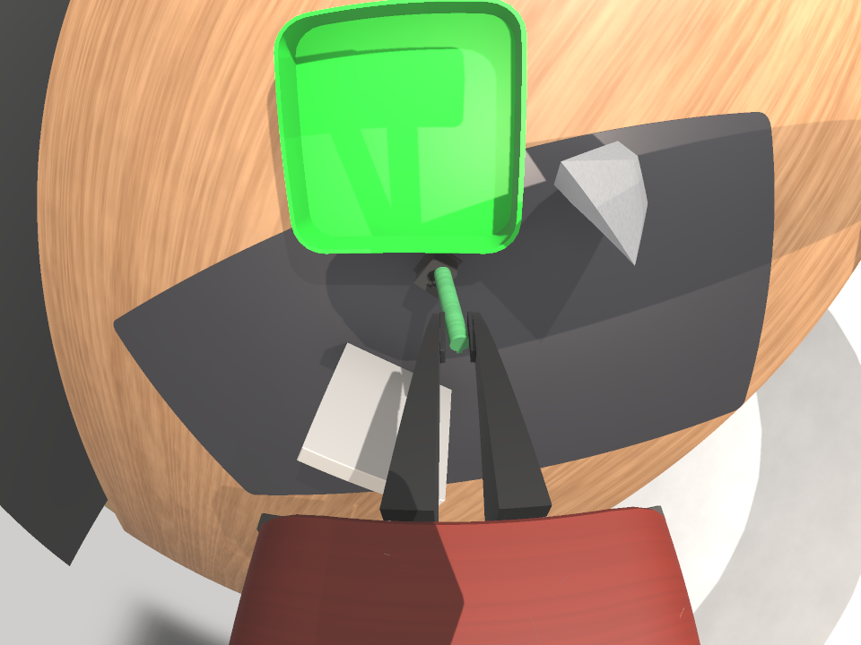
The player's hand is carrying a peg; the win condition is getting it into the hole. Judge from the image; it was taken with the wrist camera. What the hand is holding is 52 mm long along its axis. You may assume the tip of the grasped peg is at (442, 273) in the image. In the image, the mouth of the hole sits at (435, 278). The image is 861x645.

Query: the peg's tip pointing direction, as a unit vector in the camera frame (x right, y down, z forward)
[-0.13, -0.70, 0.71]
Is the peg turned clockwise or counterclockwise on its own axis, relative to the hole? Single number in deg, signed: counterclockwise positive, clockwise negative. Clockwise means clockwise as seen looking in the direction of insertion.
38
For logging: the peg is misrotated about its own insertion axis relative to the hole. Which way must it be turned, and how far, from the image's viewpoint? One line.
clockwise 38 degrees
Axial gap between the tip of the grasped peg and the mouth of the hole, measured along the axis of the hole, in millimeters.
8.0 mm
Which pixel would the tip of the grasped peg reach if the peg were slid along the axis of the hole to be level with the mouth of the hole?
(442, 267)
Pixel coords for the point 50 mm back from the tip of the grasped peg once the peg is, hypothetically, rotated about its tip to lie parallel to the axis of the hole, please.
(436, 321)
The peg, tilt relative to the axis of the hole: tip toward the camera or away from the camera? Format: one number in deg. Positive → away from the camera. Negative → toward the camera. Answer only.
-12
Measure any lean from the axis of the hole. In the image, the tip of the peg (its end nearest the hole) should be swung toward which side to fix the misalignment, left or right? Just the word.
right
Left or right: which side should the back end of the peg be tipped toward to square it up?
Left
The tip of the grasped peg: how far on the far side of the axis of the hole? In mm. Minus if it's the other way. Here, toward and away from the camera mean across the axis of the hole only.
-7.6
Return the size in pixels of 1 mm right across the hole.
1.7
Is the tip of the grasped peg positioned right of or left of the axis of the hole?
right
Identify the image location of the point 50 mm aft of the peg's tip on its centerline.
(459, 340)
